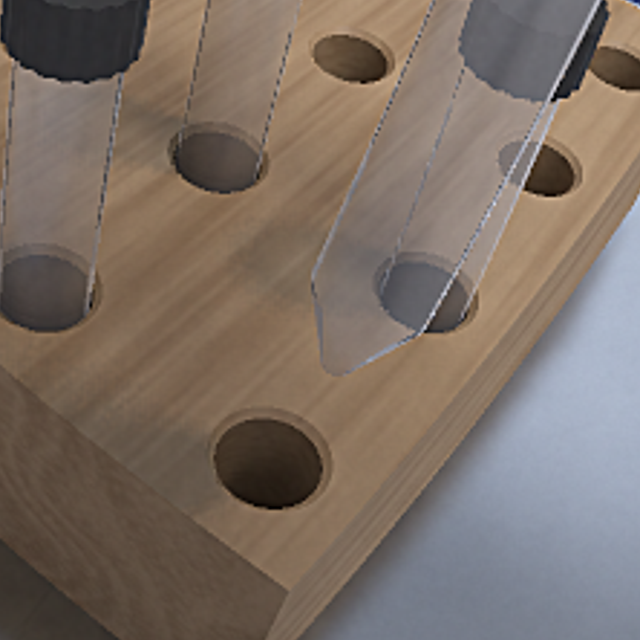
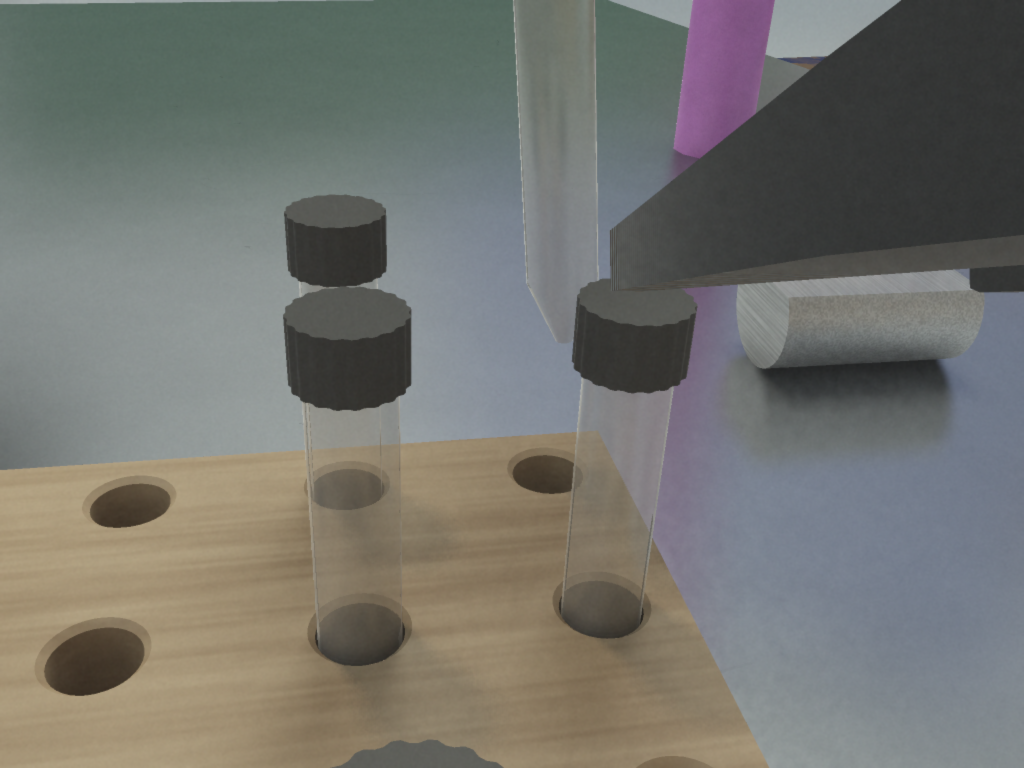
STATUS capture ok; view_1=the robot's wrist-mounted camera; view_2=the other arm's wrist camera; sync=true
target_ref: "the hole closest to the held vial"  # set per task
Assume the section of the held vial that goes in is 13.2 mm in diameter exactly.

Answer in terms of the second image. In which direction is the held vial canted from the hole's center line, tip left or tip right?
Right
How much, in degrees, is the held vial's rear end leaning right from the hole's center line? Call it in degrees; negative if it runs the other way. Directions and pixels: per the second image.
-6
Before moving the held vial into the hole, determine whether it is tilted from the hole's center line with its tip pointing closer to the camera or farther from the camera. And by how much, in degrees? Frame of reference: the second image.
Closer, 2°
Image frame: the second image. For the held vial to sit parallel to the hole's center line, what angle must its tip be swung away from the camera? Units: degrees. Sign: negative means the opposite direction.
+2
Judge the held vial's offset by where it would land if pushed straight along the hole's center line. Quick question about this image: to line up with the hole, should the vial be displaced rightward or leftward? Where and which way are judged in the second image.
It should be displaced leftward.
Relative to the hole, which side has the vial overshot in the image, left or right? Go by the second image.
Right
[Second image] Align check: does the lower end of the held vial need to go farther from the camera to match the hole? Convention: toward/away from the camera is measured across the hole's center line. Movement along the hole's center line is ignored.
No
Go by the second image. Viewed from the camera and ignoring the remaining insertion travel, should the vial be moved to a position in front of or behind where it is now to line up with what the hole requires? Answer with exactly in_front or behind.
in_front
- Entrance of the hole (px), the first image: (270, 458)
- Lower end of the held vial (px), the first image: (335, 364)
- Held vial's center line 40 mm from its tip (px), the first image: (476, 84)
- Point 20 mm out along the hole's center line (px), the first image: (303, 366)
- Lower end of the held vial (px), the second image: (564, 339)
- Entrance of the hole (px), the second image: (548, 469)
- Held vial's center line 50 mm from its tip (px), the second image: (556, 66)
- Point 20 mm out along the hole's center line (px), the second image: (554, 381)
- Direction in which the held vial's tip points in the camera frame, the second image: [0.05, 0.89, 0.45]
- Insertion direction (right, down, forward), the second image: [-0.05, 0.87, 0.49]
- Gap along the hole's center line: 26.6 mm
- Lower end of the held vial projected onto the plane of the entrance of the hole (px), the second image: (554, 457)
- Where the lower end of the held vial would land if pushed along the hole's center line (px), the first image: (285, 488)
